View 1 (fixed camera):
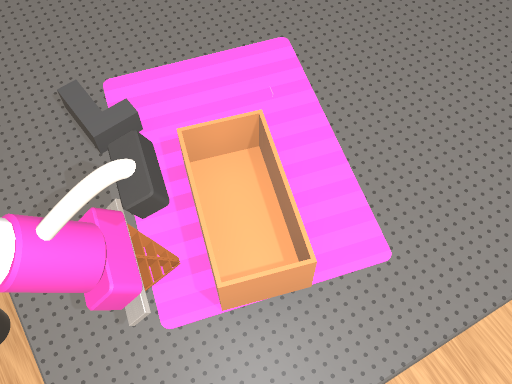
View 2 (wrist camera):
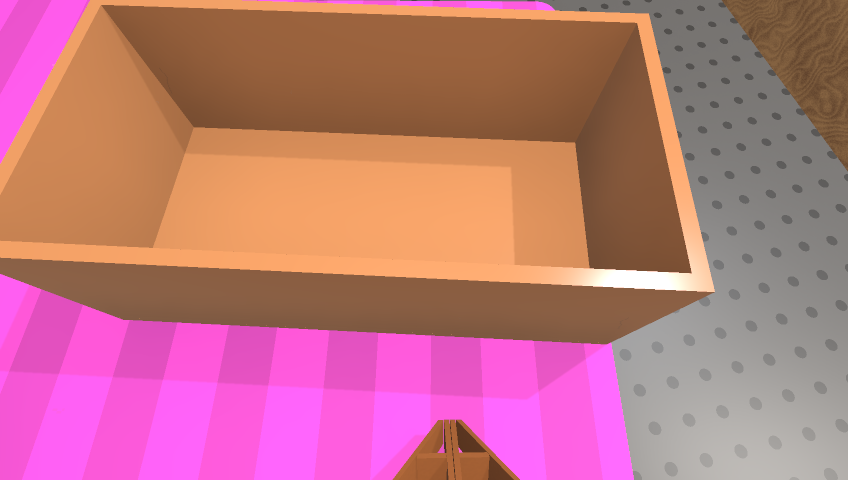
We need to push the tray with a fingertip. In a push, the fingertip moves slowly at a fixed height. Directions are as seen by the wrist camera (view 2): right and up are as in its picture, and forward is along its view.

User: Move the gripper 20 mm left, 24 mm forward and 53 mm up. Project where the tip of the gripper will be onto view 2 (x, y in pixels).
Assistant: [389, 248]

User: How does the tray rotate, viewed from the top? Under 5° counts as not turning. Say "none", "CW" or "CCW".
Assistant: none

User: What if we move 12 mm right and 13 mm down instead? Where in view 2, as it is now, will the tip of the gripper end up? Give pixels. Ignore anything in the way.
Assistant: [489, 475]
